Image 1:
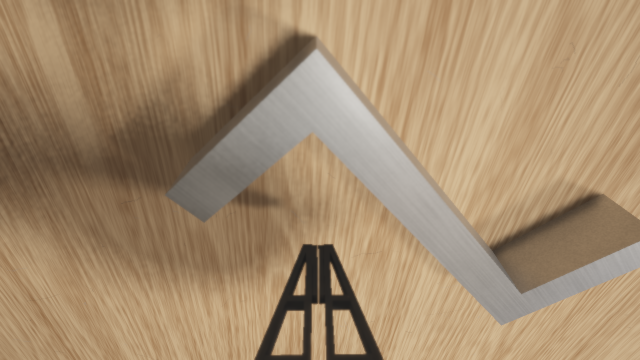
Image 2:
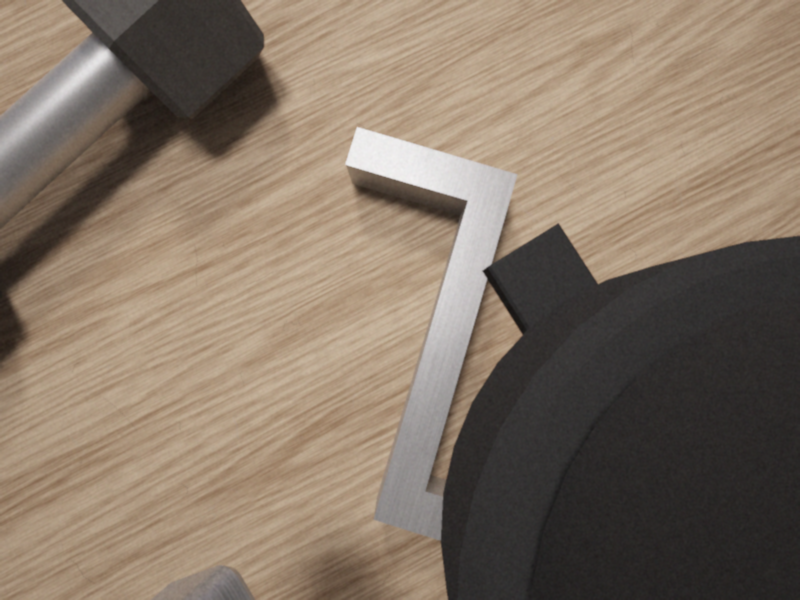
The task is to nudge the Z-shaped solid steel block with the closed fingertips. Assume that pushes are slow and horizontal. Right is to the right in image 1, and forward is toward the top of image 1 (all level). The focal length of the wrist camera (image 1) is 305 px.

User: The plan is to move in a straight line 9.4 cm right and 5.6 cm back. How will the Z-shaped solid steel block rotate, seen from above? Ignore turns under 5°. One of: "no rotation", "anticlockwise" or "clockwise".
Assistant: no rotation
